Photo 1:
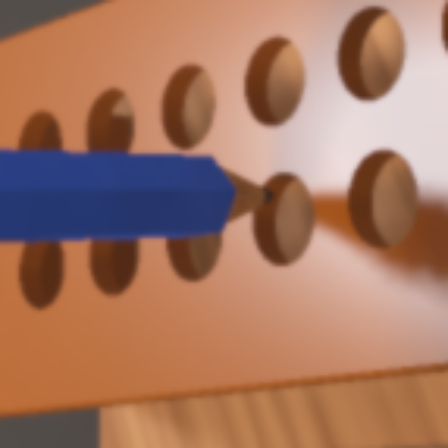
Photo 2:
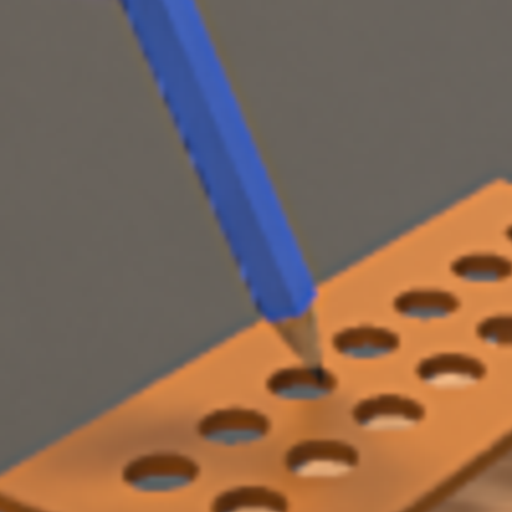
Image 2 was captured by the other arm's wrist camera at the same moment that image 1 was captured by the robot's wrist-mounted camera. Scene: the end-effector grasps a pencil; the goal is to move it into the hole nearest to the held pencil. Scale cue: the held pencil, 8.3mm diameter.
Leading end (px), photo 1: x=271, y=196
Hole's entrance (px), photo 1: x=282, y=218
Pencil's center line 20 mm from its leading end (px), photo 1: x=163, y=196
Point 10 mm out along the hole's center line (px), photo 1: x=204, y=209
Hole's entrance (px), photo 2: x=301, y=382
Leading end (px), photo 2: x=322, y=382
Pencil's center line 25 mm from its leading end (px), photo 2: x=257, y=232
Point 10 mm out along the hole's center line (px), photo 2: x=299, y=313
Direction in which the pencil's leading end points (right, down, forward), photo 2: [0.30, 0.78, 0.54]
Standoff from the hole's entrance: 0.3 mm
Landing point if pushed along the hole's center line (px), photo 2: x=322, y=384
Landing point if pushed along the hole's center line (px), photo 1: x=273, y=196
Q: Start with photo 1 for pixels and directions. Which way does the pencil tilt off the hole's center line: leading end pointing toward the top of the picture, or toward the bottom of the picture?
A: Up
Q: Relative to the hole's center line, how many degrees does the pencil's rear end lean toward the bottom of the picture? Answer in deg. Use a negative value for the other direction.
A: 3.8
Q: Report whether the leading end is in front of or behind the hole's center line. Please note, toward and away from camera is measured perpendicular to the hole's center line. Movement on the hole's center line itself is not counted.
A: Behind
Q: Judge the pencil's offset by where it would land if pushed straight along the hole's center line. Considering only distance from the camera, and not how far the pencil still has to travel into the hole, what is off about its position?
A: It is too far from the camera
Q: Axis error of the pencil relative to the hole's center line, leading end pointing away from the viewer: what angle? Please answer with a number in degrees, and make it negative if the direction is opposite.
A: 19.7
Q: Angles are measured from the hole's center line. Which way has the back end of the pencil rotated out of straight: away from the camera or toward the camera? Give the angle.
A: Toward the camera, 19.7°
